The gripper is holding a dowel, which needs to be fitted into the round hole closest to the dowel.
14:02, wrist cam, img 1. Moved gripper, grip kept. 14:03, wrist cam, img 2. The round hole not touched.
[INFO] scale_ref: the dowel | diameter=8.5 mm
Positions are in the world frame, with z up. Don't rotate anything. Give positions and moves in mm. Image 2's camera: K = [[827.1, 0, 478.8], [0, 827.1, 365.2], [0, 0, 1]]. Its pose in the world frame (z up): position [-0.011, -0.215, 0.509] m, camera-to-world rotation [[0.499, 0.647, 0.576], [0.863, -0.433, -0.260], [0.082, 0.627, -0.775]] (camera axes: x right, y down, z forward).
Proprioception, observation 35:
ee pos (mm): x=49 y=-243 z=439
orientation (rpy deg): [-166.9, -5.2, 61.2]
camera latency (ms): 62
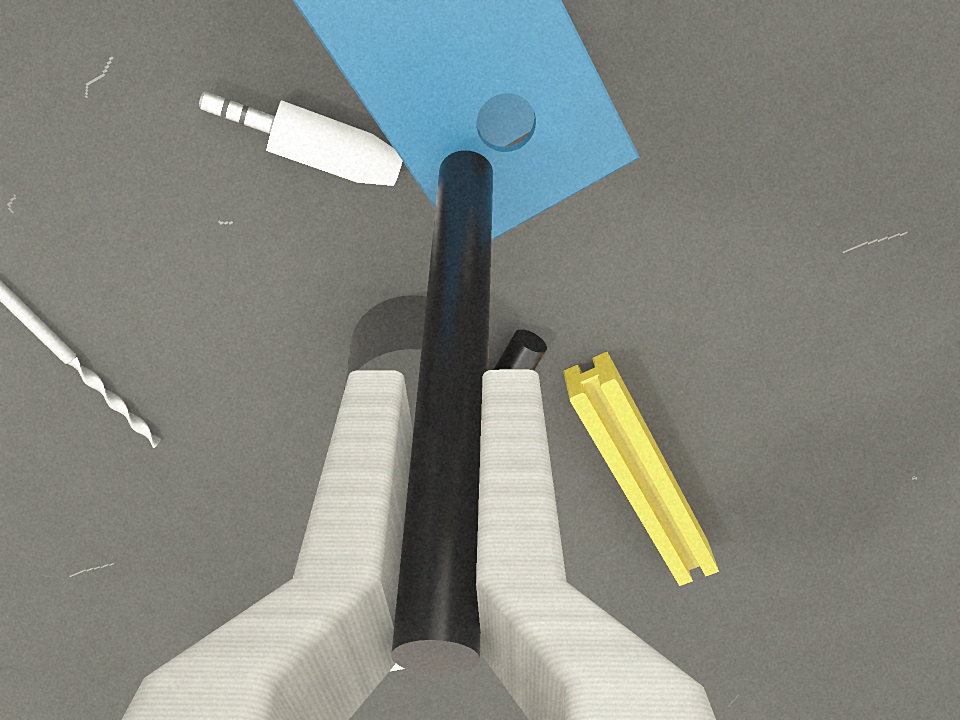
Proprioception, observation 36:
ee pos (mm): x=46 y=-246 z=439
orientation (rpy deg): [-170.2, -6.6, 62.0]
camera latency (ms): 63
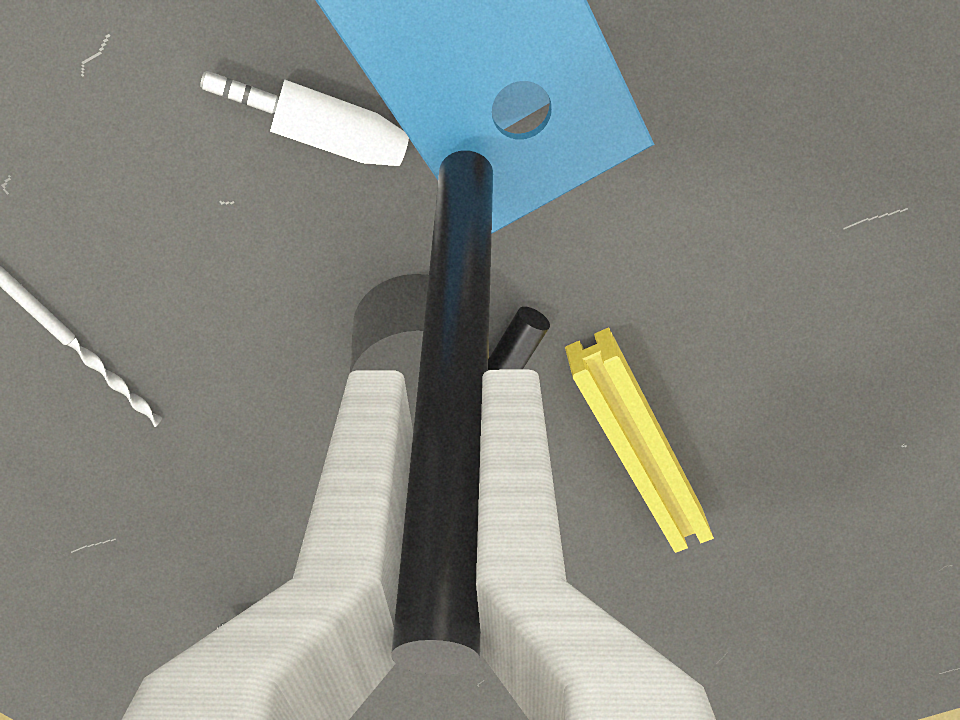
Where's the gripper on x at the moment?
46

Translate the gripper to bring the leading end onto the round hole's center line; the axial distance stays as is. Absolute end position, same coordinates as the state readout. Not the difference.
x=43 y=-234 z=439

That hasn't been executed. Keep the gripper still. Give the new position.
x=46 y=-246 z=439
